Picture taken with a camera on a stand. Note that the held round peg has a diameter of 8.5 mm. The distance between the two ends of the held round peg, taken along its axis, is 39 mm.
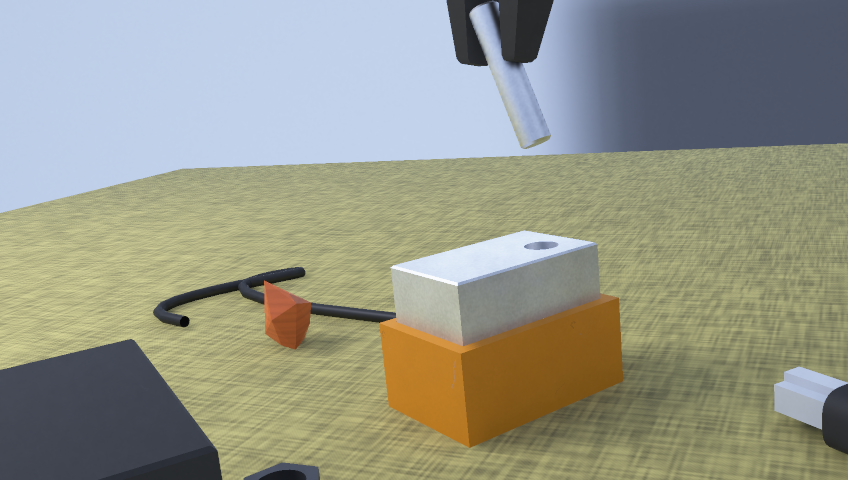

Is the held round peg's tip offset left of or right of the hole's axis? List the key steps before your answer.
Tip at (536, 143), hole at (541, 245)
Gap along the axis ≈ 27.3 mm
Pushed straight in, it lands at (543, 244)
Its miss has a component of 2.6 px right
Scale that way ≈ 3.75 px/mm
Offset = 2.6 / 3.75 = 0.7 mm
Final answer: Right
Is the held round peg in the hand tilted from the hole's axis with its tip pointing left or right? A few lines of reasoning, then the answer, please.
Tip at (536, 143)
30 mm back along its center line: (495, 38)
If it were straight, that would be at (528, 26)
The difference has a component of 34.5 px left
At about 3.89 px/mm, that's 34.5 / 3.89 = 8.9 mm
Its top leans asin(8.9 / 30) = 17° that way, so its tip points right
Final answer: Right
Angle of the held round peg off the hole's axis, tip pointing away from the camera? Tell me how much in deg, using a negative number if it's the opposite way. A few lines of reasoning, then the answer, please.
If it were straight, the held round peg would be seen about 83° from end-on
It's seen about 96° from end-on
Its top leans 96 - 83 = 13° away from the camera, so its tip points towards the camera
Final answer: -13
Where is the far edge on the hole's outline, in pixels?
(541, 241)
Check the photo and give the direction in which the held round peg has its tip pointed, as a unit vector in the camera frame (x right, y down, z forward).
[0.36, 0.93, -0.05]
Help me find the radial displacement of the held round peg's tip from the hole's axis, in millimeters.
0.9 mm
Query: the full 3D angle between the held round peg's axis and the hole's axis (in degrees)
22°
